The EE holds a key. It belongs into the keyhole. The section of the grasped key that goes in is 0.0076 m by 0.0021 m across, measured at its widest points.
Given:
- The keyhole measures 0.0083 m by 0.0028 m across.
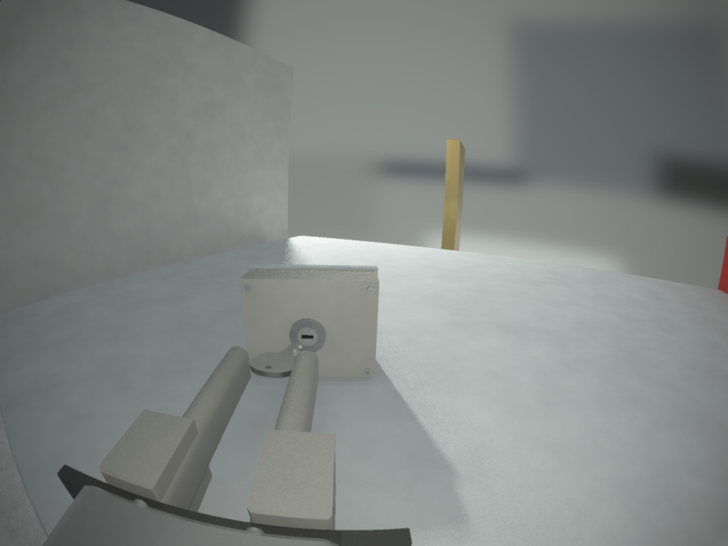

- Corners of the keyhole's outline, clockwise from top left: (301, 334), (313, 335), (313, 338), (301, 338)
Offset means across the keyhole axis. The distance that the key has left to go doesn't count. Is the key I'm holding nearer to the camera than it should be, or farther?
It's farther than it should be.
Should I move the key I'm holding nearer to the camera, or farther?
I should move it nearer.
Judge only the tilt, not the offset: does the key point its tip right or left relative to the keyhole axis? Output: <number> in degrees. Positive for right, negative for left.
16
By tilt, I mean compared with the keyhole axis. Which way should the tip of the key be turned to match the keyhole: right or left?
Left
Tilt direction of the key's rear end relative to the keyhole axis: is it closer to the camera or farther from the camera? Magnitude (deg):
1 degree closer
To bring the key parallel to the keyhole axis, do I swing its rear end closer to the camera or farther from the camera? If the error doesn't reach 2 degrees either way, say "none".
none
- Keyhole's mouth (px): (307, 336)
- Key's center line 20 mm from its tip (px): (285, 355)
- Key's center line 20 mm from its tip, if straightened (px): (294, 359)
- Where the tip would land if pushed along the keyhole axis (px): (300, 340)
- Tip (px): (298, 344)
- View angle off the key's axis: 31 degrees
